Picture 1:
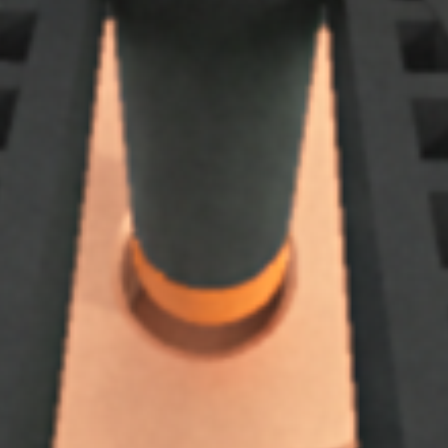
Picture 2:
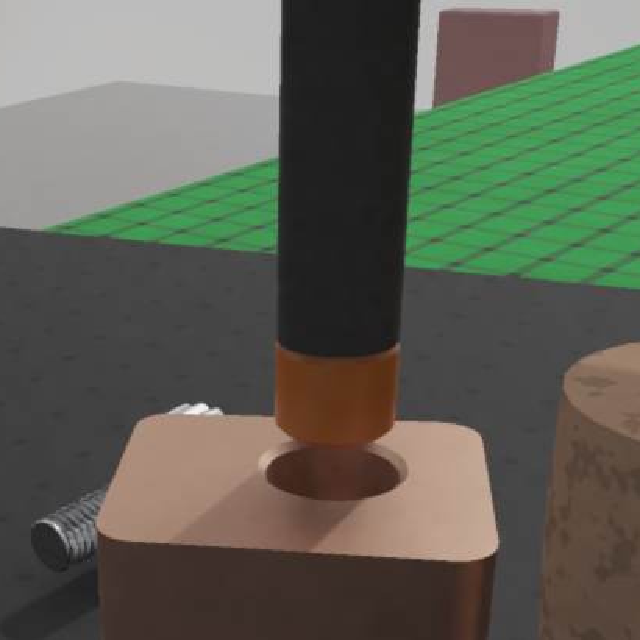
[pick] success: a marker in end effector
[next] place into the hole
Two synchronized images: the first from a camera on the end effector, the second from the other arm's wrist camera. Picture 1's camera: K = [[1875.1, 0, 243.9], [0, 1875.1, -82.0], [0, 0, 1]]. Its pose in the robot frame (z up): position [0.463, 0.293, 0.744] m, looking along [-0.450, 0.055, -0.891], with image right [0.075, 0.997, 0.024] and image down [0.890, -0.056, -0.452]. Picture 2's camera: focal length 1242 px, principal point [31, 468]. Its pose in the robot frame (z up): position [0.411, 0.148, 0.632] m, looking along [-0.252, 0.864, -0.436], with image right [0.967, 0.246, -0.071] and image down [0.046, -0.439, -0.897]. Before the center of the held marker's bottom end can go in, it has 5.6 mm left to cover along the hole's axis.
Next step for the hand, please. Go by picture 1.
It's lined up and straight, so push it straight in.

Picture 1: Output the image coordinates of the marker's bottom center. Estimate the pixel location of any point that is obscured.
[210, 250]

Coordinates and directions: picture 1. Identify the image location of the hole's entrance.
[204, 267]

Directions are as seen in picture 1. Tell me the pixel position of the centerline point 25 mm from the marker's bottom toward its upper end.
[212, 166]

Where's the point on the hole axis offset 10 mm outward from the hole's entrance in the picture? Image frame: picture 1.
[204, 237]

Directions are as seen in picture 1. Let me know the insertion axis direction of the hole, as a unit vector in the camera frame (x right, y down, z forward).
[-0.02, 0.45, 0.89]

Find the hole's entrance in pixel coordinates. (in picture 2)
[332, 466]

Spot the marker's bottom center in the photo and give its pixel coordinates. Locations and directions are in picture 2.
[333, 426]

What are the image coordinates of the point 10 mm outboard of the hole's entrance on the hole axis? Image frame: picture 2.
[334, 396]

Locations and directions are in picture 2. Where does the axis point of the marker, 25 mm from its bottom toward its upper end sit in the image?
[341, 237]

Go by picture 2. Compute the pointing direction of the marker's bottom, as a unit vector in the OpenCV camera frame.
[0.07, 0.90, 0.44]

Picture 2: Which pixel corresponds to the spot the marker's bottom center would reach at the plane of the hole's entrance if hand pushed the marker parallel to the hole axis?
[332, 464]

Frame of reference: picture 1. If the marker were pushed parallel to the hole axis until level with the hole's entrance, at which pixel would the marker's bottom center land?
[209, 267]
